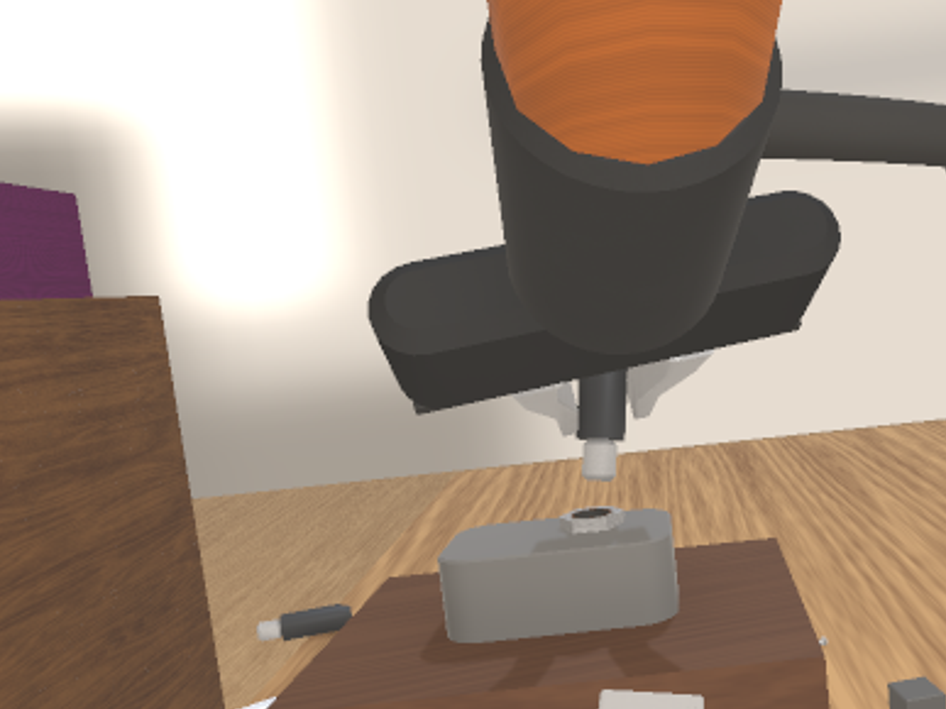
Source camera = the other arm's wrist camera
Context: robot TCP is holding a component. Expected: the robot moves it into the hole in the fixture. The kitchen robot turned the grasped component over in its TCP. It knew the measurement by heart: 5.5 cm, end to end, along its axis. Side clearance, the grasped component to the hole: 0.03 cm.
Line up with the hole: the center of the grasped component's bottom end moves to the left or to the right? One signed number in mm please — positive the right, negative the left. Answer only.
-3.6

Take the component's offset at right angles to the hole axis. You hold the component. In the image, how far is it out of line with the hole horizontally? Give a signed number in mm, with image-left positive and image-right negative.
-3.6 mm

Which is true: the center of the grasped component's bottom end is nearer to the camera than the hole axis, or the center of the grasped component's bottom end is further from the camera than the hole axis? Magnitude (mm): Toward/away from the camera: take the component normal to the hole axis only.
Can't tell exactly from this view: probably between 4.0 mm nearer and 12.0 mm further. I'd look again from closer, or from another side.

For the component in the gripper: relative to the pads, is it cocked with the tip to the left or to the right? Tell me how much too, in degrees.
left, 16°

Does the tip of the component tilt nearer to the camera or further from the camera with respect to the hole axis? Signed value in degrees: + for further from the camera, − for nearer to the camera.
-12

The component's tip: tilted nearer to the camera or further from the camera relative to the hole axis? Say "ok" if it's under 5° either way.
nearer

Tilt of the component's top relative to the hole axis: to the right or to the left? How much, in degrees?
right, 9°

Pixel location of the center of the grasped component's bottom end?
(598, 480)

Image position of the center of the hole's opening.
(591, 513)

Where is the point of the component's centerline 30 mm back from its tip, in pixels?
(602, 393)

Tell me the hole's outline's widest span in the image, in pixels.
36 px

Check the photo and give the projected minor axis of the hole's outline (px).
8 px

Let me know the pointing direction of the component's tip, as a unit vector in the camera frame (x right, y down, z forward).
[-0.03, 0.99, -0.10]

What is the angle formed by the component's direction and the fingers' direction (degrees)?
77°

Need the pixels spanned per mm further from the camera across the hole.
0.7

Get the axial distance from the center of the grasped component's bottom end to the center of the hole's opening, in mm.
10.6 mm

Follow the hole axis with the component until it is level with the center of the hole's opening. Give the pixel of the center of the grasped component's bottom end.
(601, 511)

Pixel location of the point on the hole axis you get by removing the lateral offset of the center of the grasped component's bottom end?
(588, 483)
